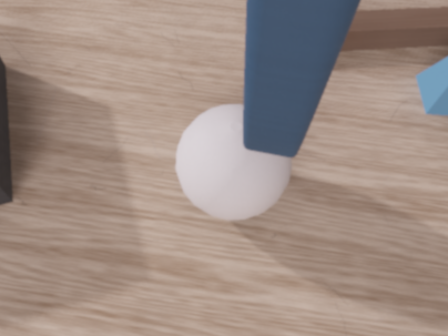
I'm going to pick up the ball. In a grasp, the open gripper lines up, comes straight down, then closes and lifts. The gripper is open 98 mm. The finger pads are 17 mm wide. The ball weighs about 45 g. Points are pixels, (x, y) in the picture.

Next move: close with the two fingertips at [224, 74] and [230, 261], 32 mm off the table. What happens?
It's held firmly, and lifts cleanly.
